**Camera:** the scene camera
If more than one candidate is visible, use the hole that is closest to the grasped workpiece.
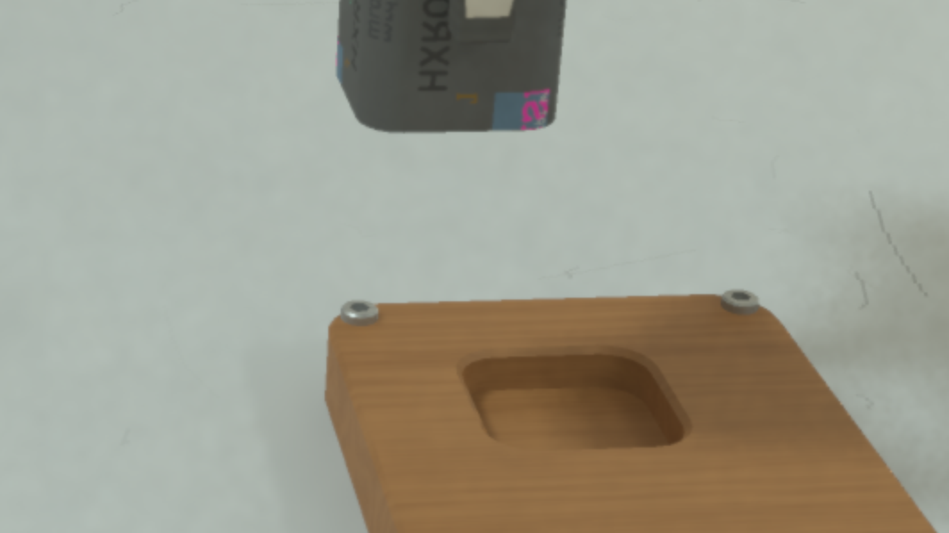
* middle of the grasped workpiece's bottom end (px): (442, 94)
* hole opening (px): (571, 395)
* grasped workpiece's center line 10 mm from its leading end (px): (448, 25)
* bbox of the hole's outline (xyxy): [454, 347, 697, 448]
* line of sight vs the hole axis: 62 deg
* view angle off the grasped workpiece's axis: 69 deg
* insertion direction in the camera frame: [-0.02, 0.91, 0.42]
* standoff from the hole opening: 50.5 mm

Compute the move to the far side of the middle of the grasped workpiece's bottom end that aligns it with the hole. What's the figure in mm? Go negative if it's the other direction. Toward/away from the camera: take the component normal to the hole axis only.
11.6

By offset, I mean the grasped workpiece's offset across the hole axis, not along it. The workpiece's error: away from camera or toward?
Toward the camera.

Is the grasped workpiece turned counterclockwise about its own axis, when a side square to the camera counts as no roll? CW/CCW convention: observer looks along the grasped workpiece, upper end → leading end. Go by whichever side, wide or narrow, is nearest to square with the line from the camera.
yes

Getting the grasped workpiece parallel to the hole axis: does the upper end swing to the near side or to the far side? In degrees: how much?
0 deg

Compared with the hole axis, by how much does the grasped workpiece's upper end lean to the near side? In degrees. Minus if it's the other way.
0
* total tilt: 0 deg
